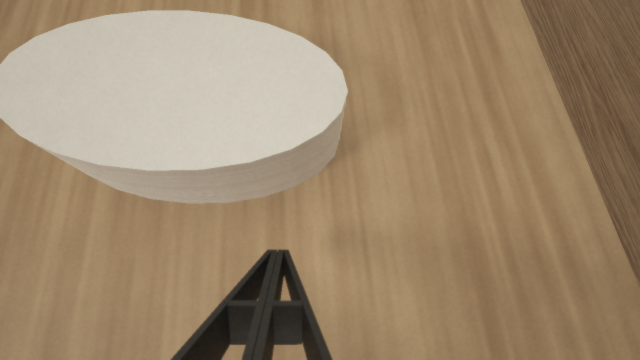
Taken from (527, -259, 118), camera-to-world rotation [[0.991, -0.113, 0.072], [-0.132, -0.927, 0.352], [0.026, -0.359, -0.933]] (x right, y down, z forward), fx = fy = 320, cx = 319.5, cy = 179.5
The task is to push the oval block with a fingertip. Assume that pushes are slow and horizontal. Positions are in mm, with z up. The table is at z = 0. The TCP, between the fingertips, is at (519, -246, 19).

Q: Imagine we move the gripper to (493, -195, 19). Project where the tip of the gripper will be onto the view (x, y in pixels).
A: (193, 123)

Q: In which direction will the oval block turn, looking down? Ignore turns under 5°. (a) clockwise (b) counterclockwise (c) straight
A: c
